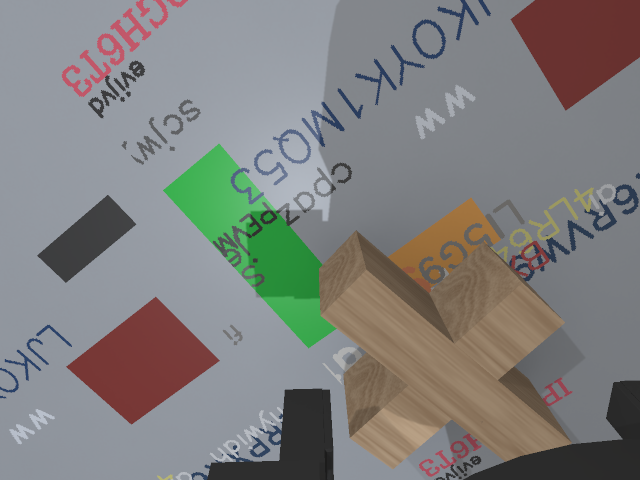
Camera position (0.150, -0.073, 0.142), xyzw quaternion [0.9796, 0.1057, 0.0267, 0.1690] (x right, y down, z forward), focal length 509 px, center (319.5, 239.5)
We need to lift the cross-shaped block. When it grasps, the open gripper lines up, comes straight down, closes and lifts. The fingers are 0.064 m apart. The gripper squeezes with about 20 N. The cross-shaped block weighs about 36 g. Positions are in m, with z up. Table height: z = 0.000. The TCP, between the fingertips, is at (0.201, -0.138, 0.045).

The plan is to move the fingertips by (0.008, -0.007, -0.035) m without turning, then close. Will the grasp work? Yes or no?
Yes

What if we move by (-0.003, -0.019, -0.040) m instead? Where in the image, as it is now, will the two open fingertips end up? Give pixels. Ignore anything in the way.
(301, 374) and (504, 368)

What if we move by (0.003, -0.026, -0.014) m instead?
(318, 451) and (552, 445)
